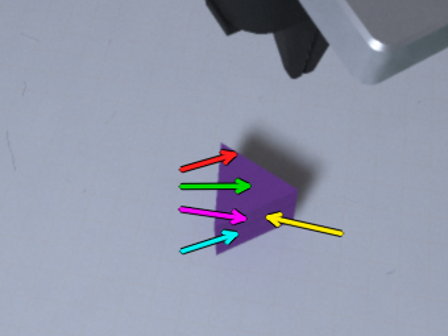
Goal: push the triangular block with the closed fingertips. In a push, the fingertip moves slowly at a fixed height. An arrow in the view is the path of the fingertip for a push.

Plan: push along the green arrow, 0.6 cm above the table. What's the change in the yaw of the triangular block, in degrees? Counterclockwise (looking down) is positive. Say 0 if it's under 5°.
-58
